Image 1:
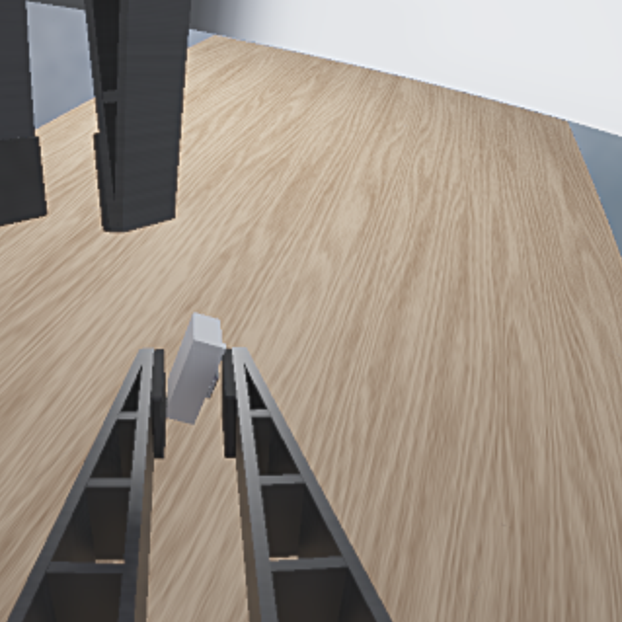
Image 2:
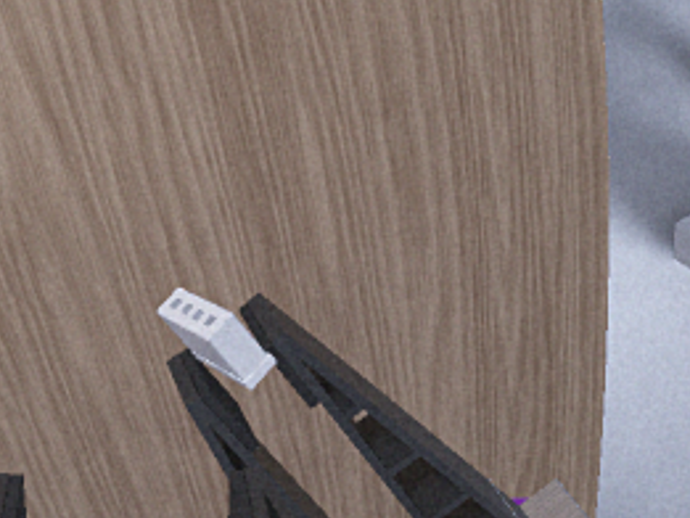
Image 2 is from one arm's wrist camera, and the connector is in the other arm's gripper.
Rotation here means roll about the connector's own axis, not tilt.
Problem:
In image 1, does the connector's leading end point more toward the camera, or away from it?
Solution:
away
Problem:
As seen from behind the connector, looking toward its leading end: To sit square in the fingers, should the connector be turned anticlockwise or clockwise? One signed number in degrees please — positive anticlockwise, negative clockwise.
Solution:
19
